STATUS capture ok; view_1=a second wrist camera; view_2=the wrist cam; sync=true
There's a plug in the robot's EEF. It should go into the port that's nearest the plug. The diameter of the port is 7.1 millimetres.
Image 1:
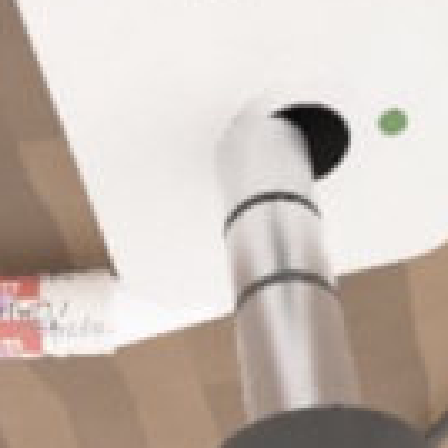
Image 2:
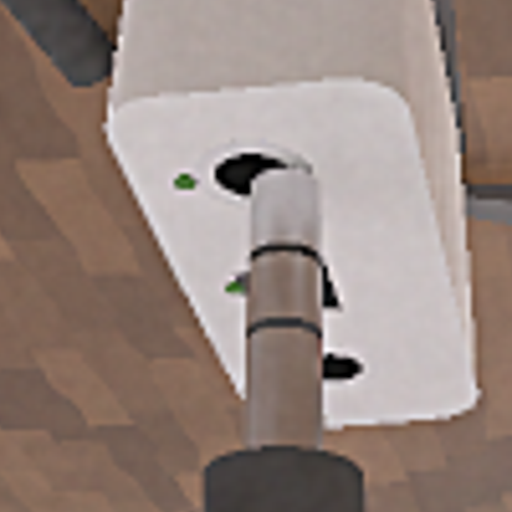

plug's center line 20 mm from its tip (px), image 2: (284, 370)
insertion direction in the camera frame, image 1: [0.03, -0.71, 0.70]

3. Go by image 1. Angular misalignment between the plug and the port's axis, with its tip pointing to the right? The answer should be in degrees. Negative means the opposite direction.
1.0

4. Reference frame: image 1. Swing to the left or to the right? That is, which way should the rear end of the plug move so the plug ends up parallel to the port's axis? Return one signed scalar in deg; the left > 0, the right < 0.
-1.0
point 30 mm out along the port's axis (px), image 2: (240, 475)
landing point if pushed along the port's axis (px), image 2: (285, 178)
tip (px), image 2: (285, 180)
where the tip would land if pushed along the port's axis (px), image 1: (257, 145)
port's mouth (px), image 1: (299, 145)
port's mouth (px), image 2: (253, 175)
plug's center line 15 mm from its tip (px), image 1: (283, 292)
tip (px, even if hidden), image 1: (258, 147)
